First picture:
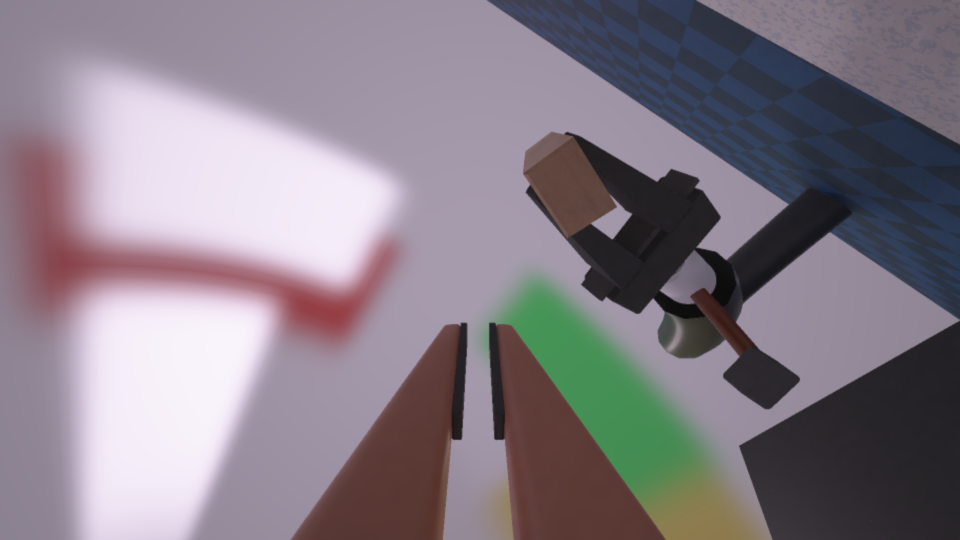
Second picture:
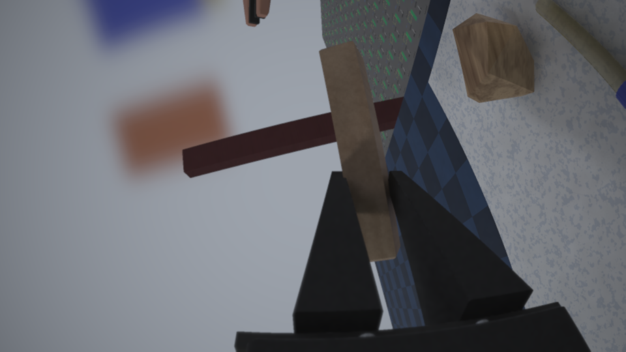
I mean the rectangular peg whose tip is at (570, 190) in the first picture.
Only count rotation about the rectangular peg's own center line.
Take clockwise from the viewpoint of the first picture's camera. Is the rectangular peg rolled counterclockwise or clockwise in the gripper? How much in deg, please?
Clockwise, 20°
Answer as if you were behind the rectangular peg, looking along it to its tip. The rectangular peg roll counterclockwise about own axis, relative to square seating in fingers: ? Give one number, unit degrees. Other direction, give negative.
20
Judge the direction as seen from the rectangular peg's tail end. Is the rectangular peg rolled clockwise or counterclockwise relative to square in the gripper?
Counterclockwise
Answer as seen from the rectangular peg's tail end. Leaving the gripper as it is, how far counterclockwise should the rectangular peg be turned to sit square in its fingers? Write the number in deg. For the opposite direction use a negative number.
-20
